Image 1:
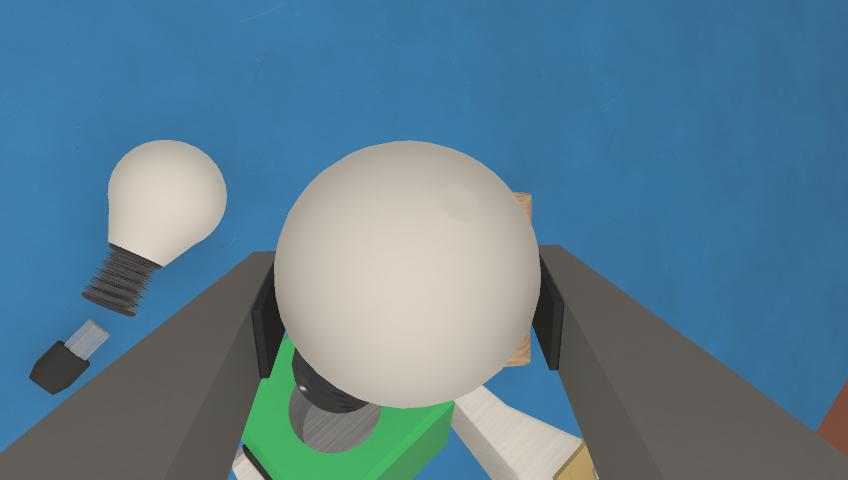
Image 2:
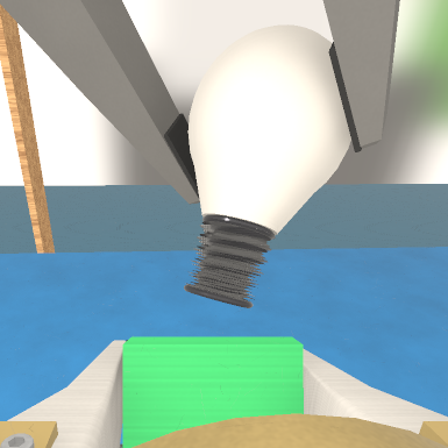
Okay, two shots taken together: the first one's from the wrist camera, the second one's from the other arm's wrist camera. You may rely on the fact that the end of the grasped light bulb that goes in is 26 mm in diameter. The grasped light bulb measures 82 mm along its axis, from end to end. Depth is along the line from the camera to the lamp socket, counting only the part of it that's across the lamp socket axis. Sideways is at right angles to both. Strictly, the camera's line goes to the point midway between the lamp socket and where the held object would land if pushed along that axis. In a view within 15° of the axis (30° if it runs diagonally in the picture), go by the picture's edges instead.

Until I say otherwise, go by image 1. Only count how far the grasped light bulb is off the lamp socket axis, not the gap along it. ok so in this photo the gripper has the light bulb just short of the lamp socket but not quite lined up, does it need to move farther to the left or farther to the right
farther to the left

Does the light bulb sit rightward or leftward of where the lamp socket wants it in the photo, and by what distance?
Rightward, 4 mm

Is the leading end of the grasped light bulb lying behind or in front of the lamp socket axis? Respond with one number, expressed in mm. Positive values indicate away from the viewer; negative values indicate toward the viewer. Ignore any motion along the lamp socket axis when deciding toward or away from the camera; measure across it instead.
5

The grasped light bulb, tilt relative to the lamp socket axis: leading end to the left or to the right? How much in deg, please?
Left, 19°

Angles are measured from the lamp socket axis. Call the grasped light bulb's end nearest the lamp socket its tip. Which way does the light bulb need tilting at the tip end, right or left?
Right
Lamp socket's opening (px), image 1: (335, 405)
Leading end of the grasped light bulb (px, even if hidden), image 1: (338, 368)
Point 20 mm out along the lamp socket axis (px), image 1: (326, 383)
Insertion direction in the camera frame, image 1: [-0.01, 0.51, 0.86]
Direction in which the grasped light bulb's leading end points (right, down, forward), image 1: [-0.35, 0.50, 0.79]
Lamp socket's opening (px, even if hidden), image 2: (201, 339)
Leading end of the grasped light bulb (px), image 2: (217, 299)
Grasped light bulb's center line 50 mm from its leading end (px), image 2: (261, 151)
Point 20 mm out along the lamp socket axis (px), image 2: (201, 281)
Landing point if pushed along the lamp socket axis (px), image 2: (217, 339)
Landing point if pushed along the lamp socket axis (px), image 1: (344, 384)
